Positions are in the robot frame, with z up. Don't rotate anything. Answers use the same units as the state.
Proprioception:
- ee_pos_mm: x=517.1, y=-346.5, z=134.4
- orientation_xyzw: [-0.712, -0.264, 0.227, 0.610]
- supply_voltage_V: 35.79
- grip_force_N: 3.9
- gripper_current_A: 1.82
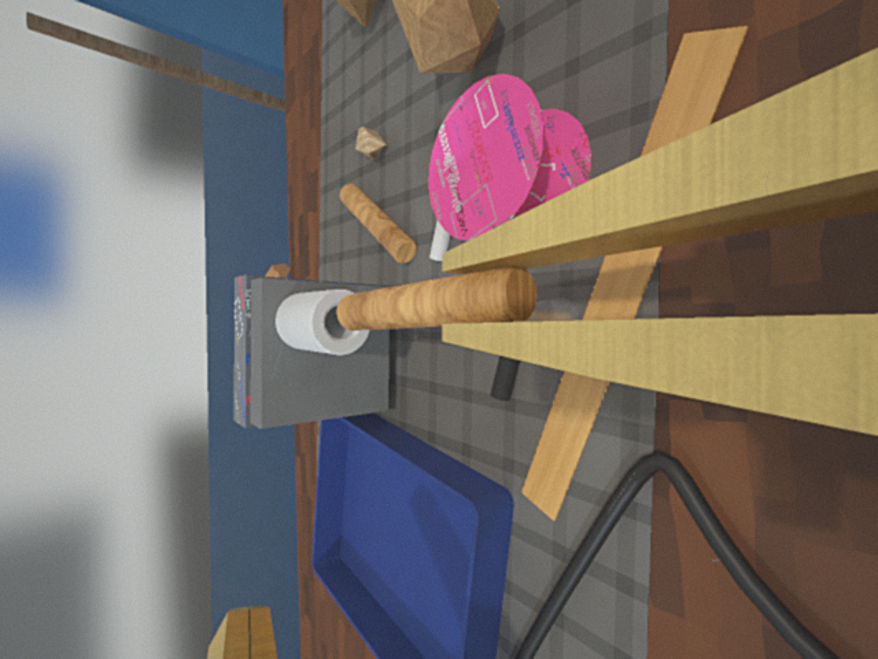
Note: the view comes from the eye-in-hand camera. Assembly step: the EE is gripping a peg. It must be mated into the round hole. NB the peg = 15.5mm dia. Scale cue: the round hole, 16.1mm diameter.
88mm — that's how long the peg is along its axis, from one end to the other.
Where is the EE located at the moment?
x=517.1, y=-346.5, z=134.4
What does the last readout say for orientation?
[-0.712, -0.264, 0.227, 0.610]
